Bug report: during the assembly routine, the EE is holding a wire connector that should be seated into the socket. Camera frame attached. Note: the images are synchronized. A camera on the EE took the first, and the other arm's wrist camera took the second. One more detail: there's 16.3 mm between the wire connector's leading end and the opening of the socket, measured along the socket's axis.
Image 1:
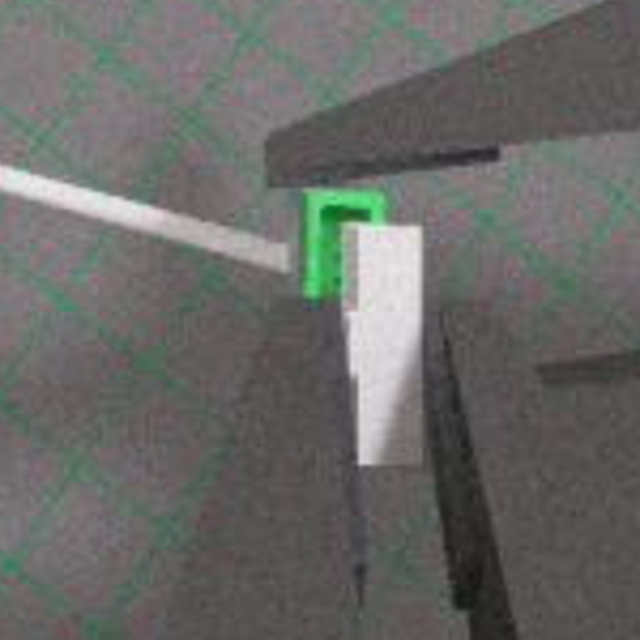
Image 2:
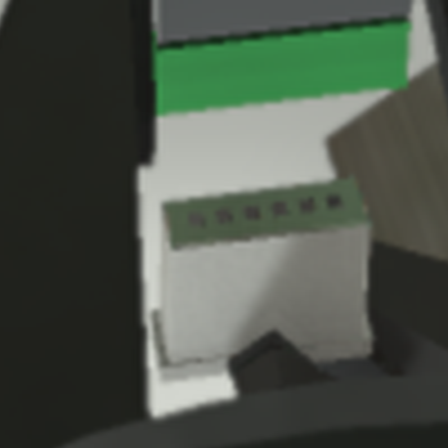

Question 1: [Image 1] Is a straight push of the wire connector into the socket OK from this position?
Yes. It's lined up and straight, so guide it straight in.
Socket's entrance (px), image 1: x=345, y=298
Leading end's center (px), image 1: x=366, y=320
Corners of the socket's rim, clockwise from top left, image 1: x=319, y=205, x=372, y=206, x=372, y=393, x=318, y=393
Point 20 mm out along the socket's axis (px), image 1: x=371, y=323
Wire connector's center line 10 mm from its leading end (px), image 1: x=380, y=335
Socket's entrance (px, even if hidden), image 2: x=270, y=66
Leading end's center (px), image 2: x=265, y=210
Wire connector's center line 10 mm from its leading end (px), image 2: x=261, y=294
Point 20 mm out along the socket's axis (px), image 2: x=262, y=242
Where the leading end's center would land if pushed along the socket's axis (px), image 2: x=272, y=66
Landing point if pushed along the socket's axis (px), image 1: x=345, y=300
